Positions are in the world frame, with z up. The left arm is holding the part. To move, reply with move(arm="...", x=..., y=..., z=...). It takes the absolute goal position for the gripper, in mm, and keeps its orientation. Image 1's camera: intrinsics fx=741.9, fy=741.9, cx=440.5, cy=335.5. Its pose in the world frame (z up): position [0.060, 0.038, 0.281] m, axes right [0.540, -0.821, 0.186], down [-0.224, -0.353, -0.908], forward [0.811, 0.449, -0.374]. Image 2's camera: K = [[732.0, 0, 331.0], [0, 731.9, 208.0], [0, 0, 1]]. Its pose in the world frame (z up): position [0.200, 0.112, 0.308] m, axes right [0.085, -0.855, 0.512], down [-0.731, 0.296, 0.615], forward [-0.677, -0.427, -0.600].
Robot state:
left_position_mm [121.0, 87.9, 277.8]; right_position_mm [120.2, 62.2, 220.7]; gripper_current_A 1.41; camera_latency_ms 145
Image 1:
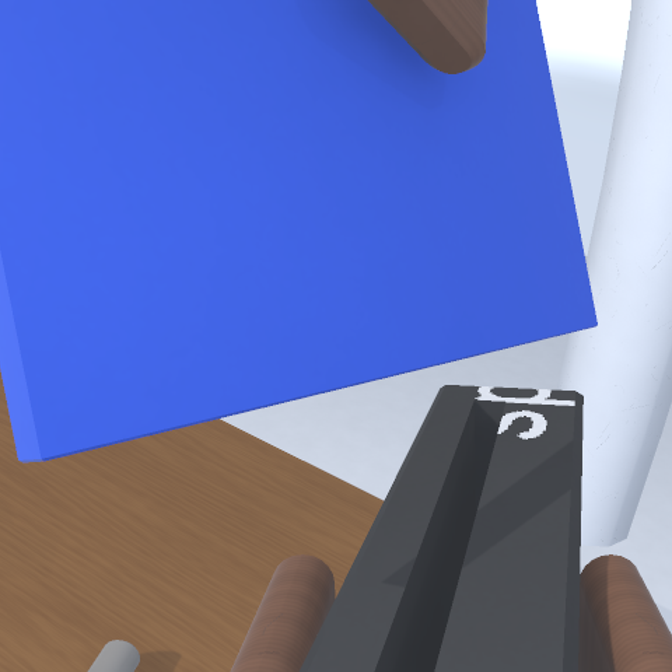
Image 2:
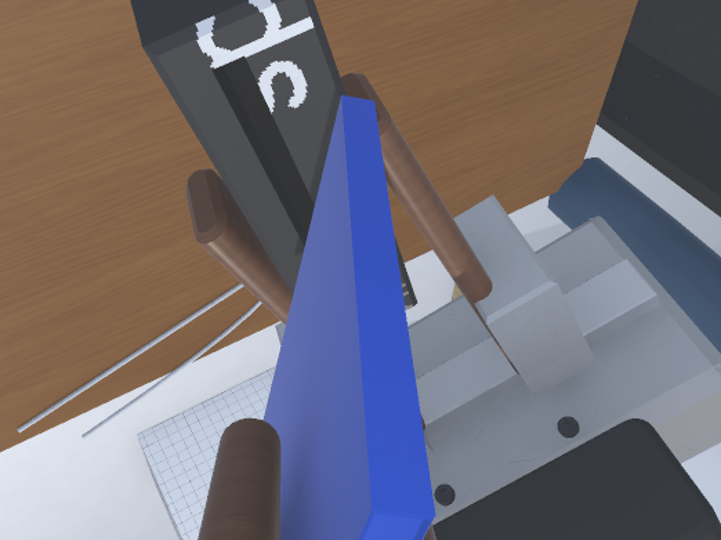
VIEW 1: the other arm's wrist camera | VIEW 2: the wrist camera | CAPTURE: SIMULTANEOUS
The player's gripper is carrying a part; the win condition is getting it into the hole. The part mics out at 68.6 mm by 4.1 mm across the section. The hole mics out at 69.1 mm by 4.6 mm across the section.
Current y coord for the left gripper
87.9 mm
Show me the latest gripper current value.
1.41 A
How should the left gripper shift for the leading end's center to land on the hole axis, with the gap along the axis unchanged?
move(arm="left", x=120.6, y=83.2, z=278.8)
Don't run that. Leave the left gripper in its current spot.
move(arm="left", x=121.0, y=87.9, z=277.8)
